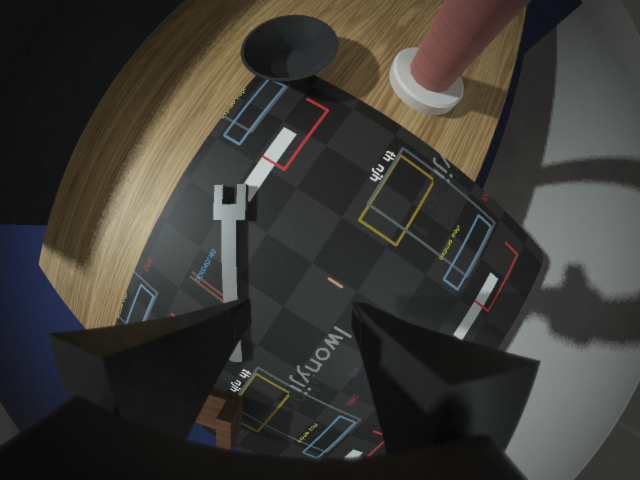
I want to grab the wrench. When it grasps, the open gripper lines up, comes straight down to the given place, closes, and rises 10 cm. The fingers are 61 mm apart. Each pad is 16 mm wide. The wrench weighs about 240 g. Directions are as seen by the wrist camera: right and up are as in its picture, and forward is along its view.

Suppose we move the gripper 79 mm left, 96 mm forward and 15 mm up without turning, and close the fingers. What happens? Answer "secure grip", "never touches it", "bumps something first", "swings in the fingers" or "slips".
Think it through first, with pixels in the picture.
Open fingertips: [202, 268] and [258, 270]
Their height above the table: 6 mm
Way in: clear.
The fingers overlap it by 3 mm from their tips.
Width at the pads: 15 mm
Once gripped, the pads press on it head-on.
Weight: about 240 g
Center of mass: [230, 268], 1 mm horizontally from the middle of where it's gripped
The pads can hold that.
Answer: secure grip

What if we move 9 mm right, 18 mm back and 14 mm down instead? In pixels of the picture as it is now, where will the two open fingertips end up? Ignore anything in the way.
[259, 345] and [370, 347]

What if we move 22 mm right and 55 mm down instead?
[289, 390] and [380, 389]

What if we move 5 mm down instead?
[251, 320] and [351, 322]
